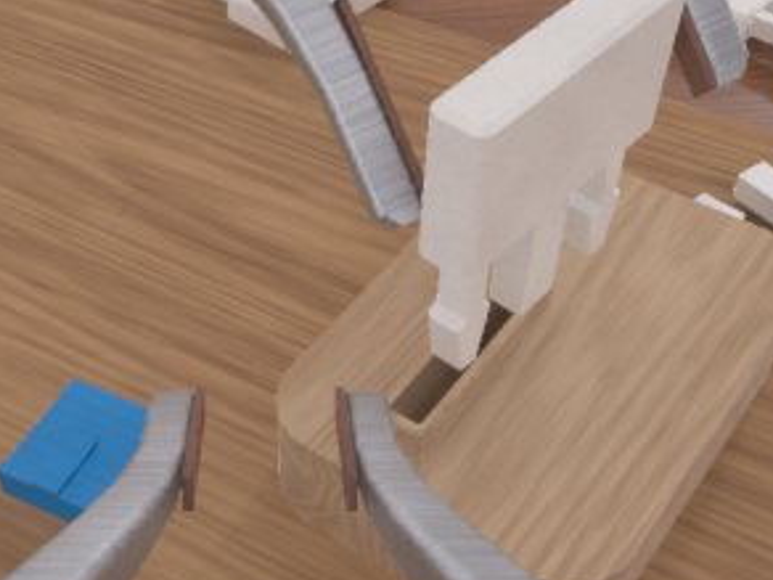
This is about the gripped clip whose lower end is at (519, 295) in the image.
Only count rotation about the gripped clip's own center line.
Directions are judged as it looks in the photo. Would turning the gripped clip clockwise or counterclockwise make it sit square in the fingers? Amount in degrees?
clockwise, 21 degrees
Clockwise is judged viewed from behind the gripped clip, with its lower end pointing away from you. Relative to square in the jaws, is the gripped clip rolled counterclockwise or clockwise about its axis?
counterclockwise
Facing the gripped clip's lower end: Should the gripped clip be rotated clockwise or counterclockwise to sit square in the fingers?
counterclockwise
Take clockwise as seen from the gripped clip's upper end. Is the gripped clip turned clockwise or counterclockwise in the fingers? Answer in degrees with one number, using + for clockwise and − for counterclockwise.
-21
